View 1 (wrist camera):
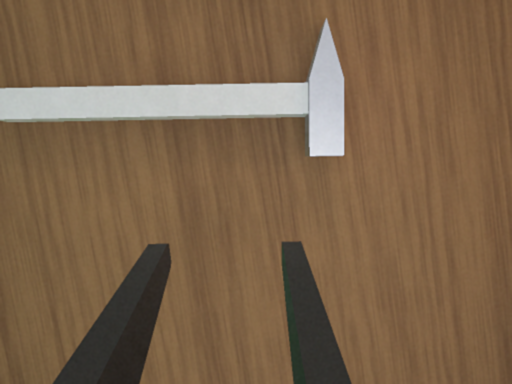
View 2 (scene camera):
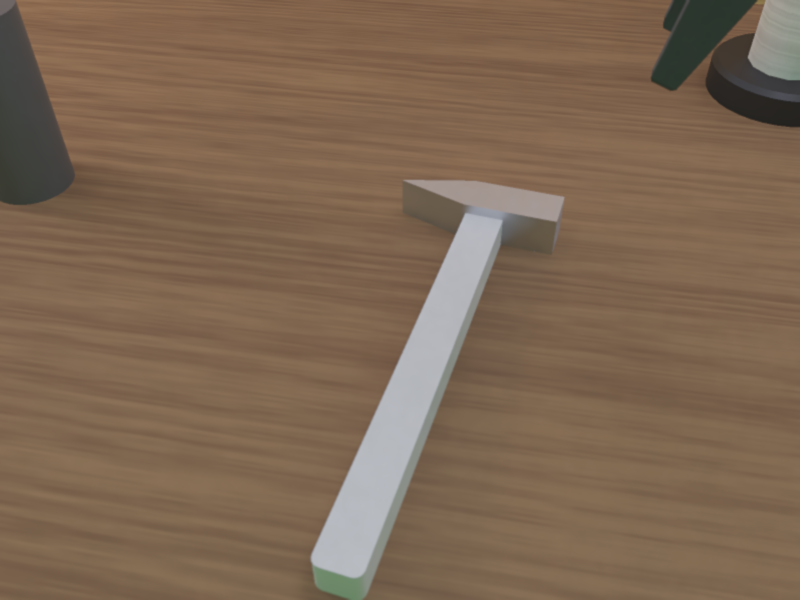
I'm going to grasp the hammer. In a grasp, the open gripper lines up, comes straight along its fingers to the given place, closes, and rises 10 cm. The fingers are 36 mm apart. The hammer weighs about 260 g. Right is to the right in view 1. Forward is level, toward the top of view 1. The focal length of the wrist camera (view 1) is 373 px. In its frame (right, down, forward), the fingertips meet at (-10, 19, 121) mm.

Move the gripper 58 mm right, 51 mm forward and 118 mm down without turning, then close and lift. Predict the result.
It's held firmly, and lifts cleanly.

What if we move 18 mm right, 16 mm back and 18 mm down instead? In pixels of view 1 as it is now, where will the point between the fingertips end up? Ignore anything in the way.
(278, 283)

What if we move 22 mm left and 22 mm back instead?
(157, 317)

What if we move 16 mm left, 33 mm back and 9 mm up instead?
(171, 364)
